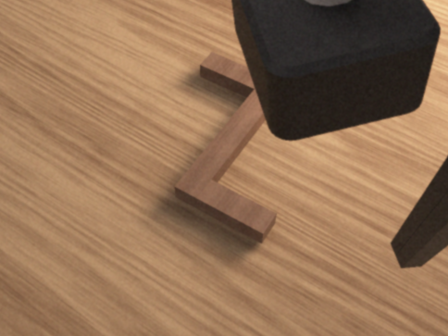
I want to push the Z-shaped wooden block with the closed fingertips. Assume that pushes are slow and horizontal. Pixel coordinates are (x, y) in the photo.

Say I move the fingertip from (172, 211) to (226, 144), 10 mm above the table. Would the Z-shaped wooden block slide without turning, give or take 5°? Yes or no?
Yes
